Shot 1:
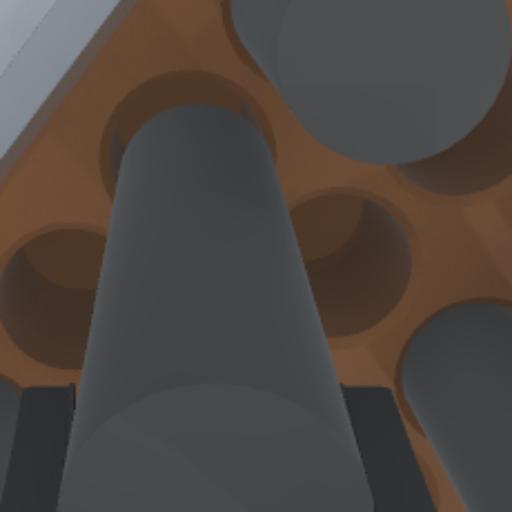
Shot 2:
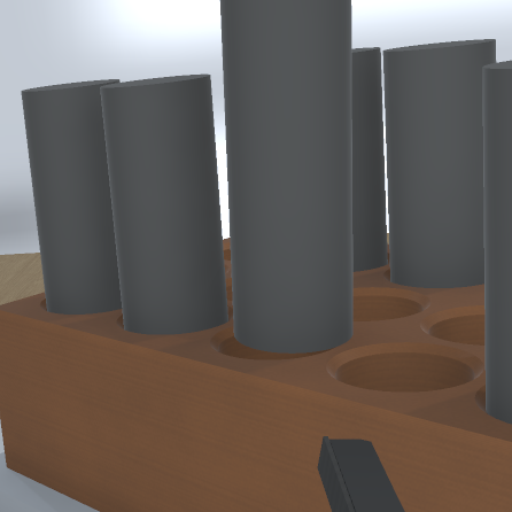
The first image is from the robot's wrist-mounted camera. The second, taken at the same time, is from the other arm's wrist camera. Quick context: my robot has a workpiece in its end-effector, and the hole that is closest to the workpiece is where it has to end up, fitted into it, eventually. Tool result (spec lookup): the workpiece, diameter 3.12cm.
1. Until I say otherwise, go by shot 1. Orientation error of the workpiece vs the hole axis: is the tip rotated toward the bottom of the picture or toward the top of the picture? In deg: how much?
2° up
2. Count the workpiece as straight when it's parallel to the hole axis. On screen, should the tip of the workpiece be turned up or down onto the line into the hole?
down
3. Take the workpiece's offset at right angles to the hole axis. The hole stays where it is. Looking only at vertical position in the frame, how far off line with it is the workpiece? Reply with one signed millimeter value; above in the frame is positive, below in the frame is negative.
-4.2 mm
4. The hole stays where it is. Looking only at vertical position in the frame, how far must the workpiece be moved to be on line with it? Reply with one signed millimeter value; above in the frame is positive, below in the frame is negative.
+4.2 mm
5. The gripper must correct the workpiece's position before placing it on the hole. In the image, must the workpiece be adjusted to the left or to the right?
To the left
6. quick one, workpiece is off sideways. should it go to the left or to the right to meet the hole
to the left
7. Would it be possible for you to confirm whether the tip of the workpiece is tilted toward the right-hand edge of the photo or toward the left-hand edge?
It is tilted toward the right-hand edge.
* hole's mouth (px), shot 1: (187, 158)
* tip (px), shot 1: (197, 180)
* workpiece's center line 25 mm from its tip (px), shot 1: (199, 219)
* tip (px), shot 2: (292, 332)
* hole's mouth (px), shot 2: (276, 338)
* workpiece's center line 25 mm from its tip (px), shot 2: (290, 242)
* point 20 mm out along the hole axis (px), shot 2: (271, 266)
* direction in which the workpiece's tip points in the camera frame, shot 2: [0.09, 0.95, 0.29]
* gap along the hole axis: 1.0 mm
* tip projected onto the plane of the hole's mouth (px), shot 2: (292, 335)
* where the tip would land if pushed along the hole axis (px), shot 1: (196, 178)
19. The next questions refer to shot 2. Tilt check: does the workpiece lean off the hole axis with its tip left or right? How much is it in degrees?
2° left
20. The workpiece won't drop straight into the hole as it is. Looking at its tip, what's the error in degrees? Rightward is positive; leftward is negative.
-2°
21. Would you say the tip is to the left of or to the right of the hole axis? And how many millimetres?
4.4 mm right
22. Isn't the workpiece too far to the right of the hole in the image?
Yes
